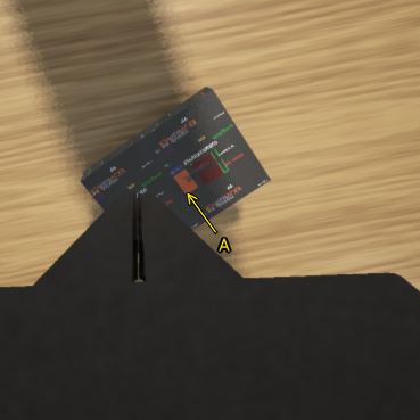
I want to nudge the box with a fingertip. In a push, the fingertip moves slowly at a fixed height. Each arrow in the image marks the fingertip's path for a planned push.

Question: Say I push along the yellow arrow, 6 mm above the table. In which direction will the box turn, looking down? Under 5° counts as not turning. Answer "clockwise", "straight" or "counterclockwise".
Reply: straight

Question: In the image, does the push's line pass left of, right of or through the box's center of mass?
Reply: Through it

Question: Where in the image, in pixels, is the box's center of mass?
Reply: (174, 175)

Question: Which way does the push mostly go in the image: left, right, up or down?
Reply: up
